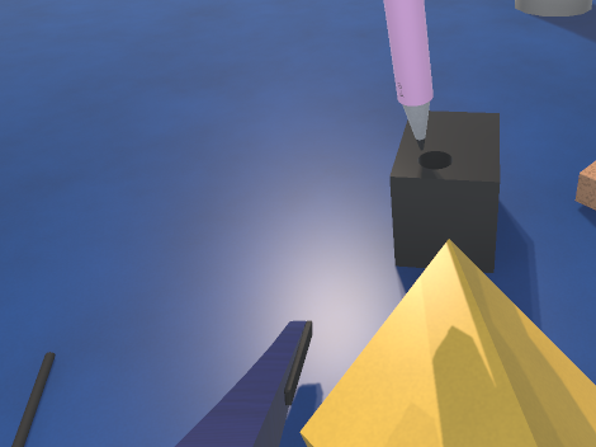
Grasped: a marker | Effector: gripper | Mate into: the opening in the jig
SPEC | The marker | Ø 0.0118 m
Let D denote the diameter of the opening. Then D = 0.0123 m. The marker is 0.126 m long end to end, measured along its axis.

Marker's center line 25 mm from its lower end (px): (414, 87)
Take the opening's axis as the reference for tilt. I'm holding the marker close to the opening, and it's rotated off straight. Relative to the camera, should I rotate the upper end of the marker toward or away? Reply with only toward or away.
away
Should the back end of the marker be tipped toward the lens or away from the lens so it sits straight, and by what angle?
Away from the lens, 5°
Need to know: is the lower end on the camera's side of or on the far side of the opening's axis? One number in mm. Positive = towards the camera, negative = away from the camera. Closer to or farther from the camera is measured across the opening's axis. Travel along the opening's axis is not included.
-3.1
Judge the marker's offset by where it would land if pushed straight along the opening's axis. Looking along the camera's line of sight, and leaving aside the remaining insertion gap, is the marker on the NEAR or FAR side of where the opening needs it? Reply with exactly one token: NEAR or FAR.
FAR
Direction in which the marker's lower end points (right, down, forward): [0.11, 0.81, 0.58]
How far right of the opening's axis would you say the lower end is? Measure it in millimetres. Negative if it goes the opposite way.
-4.7
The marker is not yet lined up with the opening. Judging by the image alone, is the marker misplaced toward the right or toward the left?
Toward the left
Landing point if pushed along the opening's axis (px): (422, 155)
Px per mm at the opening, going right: 2.9
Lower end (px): (421, 149)
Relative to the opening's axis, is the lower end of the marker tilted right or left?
Right
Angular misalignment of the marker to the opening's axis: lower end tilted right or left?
Right
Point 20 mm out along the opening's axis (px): (434, 108)
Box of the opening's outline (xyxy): [417, 151, 452, 169]
